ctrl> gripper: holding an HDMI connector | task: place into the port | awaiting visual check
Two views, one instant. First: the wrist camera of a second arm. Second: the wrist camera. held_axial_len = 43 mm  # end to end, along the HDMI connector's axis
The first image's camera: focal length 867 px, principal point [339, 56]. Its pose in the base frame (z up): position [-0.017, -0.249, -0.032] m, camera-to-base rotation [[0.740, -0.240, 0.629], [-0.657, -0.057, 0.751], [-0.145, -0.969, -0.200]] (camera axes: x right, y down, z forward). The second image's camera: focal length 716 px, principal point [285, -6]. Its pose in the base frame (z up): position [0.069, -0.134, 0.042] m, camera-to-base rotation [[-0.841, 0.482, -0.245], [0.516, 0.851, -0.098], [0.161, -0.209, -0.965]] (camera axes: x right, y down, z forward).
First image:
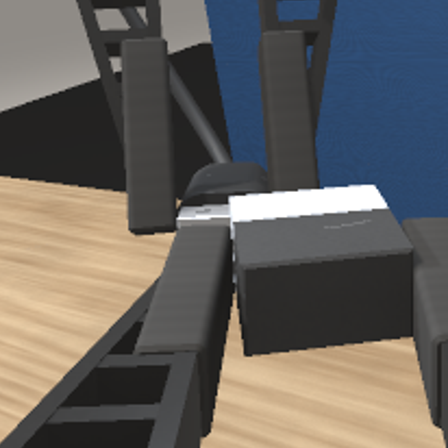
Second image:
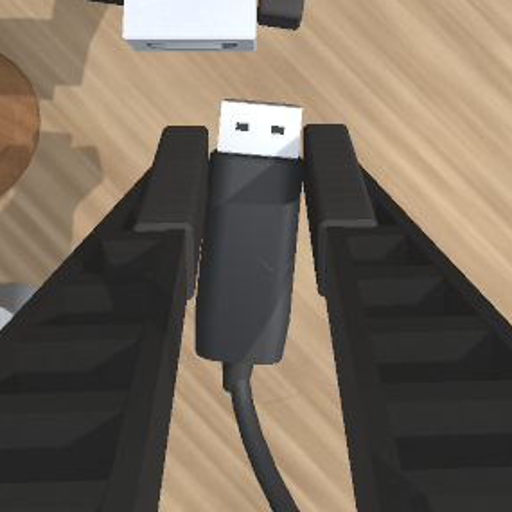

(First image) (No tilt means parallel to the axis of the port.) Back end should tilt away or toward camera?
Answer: toward
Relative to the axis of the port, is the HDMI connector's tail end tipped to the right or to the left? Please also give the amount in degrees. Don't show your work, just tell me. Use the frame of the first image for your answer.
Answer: 3° right
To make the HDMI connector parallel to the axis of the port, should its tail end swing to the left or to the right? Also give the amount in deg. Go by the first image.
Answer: 3° left
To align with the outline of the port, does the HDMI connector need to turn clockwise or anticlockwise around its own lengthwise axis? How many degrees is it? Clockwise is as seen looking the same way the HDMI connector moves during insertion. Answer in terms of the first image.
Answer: 0°
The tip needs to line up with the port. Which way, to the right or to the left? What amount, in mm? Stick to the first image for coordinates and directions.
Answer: 12.6 mm right
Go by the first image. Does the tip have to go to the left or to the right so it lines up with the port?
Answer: right
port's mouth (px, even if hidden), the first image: [303, 228]
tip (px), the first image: [221, 229]
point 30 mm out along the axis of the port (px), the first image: [280, 164]
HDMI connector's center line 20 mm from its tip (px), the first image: [227, 204]
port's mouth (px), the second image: [192, 45]
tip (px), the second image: [262, 102]
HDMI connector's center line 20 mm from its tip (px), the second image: [251, 217]
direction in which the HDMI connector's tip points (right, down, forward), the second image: [0.09, -0.99, 0.07]
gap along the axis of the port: 9.6 mm
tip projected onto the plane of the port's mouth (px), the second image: [262, 48]
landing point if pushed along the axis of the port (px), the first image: [224, 254]
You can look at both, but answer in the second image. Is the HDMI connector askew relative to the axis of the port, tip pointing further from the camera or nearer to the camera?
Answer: nearer
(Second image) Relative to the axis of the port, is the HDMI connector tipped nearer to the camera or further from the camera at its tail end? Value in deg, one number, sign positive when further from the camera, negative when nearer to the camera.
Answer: 11
